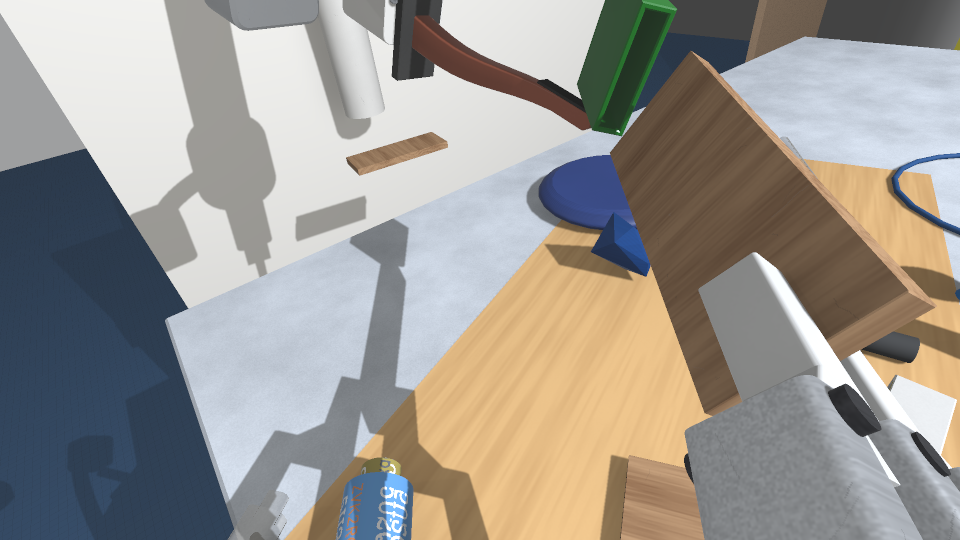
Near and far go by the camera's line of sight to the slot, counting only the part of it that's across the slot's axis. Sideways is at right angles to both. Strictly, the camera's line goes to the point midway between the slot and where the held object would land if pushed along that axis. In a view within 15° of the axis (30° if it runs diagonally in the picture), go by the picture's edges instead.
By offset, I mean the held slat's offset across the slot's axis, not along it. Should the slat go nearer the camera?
Yes

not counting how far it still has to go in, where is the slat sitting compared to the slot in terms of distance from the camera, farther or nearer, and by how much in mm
farther, 8.6 mm

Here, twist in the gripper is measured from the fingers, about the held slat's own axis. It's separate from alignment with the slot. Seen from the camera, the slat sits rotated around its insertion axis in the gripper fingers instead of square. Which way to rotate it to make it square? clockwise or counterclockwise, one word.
clockwise

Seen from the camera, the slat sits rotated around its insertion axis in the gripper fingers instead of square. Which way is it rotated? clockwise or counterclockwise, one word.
counterclockwise

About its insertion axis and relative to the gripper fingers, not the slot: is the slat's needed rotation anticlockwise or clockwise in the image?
clockwise

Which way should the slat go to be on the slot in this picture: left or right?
left

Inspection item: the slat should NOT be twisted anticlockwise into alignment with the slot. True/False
False

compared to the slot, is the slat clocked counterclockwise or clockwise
clockwise
